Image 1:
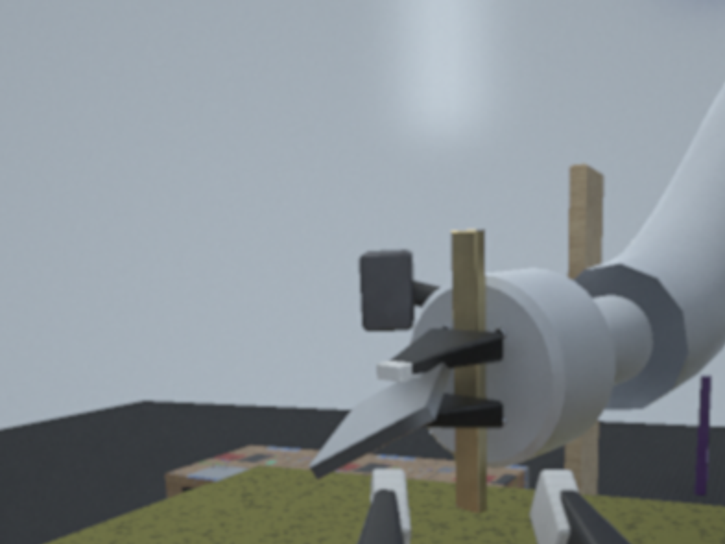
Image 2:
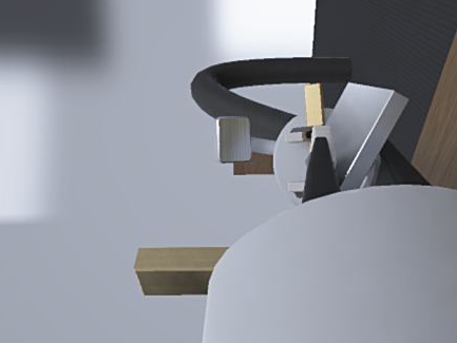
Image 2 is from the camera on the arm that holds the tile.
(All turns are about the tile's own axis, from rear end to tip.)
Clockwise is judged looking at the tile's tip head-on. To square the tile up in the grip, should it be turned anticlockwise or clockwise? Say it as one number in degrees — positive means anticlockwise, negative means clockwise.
-28
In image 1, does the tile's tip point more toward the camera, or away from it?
Toward
